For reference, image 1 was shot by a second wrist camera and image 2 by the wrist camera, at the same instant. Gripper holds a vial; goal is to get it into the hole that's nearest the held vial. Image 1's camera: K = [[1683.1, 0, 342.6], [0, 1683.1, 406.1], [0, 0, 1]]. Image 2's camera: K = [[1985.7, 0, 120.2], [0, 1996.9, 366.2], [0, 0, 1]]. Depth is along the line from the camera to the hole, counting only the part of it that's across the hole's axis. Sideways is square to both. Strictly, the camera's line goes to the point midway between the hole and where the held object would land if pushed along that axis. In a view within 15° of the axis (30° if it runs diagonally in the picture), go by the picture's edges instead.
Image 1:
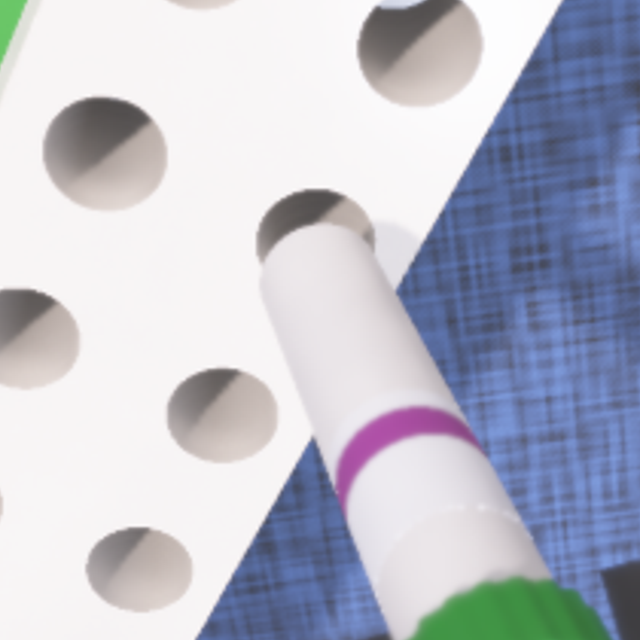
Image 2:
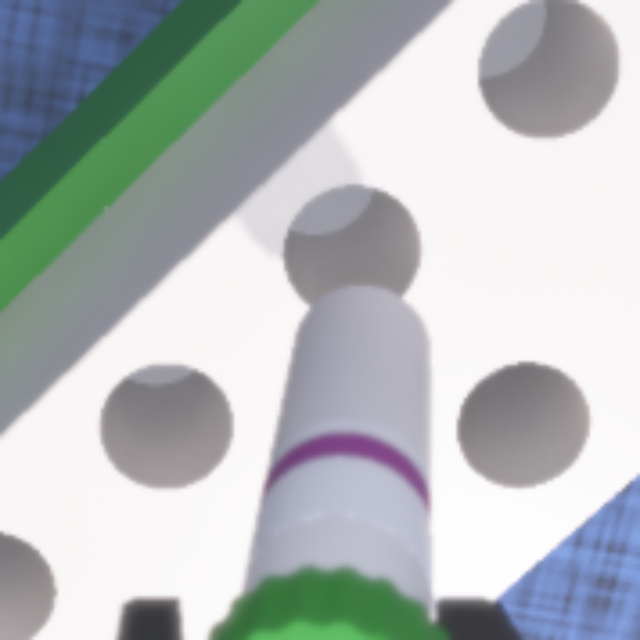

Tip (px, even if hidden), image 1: (317, 277)
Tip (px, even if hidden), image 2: (362, 349)
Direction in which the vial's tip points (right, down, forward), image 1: [-0.21, -0.48, 0.85]

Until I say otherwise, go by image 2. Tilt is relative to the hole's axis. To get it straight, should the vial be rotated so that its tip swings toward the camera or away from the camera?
Toward the camera

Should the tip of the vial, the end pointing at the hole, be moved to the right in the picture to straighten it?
No
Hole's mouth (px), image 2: (352, 253)

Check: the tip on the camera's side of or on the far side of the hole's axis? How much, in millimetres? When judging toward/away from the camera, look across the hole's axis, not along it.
4 mm to the far side

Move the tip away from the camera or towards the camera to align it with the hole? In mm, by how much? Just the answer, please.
4 mm towards
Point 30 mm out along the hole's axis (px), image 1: (325, 354)

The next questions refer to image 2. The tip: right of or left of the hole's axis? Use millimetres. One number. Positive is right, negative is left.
-3

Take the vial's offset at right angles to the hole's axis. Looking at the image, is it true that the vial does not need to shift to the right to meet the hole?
No
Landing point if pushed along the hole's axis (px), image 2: (340, 296)
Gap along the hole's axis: 20 mm
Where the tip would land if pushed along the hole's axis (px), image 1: (311, 207)
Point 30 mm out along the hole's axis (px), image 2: (389, 329)
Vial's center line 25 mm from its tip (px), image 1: (361, 370)
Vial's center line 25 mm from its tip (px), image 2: (354, 427)
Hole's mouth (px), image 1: (315, 243)

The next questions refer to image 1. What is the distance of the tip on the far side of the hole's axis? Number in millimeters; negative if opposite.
-5

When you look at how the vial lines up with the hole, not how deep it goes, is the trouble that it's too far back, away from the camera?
No
